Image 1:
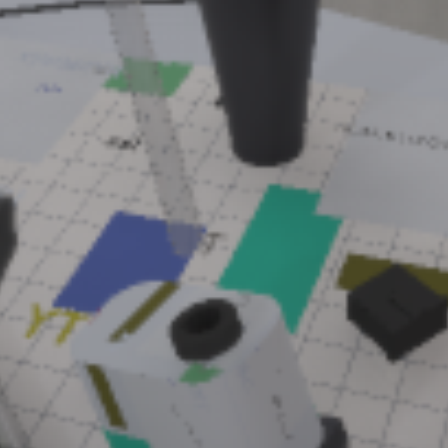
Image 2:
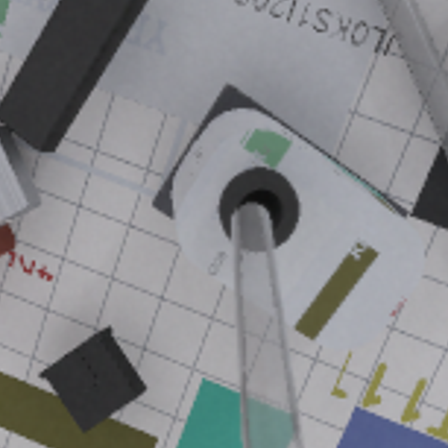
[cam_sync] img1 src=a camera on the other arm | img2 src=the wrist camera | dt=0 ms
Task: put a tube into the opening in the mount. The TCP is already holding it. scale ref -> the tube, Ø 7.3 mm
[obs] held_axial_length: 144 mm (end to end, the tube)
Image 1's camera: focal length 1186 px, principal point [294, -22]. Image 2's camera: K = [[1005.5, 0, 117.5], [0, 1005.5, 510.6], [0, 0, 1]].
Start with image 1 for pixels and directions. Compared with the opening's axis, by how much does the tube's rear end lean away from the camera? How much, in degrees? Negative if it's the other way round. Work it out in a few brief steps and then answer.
If it were straight, the tube would be seen about 62° from end-on
It's seen about 67° from end-on
Its rear end leans 67 - 62 = 5° further from the camera, so its tip points nearer to the camera
Answer: 5

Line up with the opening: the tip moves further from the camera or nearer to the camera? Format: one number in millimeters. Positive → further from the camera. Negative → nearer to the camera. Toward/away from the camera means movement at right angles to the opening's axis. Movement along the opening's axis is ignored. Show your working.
Image 1: tip at [190, 248], opening at [202, 320]
Image 2: tip at [250, 222], opening at [260, 213]
Let g be the gap along the axis, d the offset away from image 1's camera, and s the offset to the right in image 1
s ≈ 3.2 mm
In image 1 it looks 15.5 mm out along the axis: 0.85 g + 0.52 d = 15.5
In image 2 it looks 0.7 mm out along the axis: 0.24 g + 0.95 d - 0.2 s = 0.7
Solving: g = 20.5 mm, d = -3.8 mm
Answer: 3.8

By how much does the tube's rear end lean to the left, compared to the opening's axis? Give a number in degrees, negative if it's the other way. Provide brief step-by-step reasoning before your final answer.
Tip at [190, 248]
50 mm back along its center line: [131, 36]
If it were straight, that would be at [114, 48]
The difference has a component of 20.2 px to the right
At about 4.79 px/mm, that's 20.2 / 4.79 = 4.2 mm
Its rear end leans asin(4.2 / 50) = 5° that way, so its tip points to the left
Answer: -5

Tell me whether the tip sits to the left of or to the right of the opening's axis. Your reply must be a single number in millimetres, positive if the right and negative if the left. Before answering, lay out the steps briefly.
Tip at [190, 248], opening at [202, 320]
Gap along the axis ≈ 20.4 mm
Pushed straight in, it lands at [218, 323]
Its miss has a component of 14.2 px to the right
Scale that way ≈ 4.44 px/mm
Offset = 14.2 / 4.44 = 3.2 mm
Answer: 3.2
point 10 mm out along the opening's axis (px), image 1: [188, 284]
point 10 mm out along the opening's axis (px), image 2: [265, 224]
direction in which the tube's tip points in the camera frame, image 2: [0.07, -0.57, 0.82]
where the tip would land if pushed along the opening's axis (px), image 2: [240, 200]

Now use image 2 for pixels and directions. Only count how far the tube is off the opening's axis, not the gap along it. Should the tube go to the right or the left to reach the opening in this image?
The right

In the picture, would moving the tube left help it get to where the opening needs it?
No
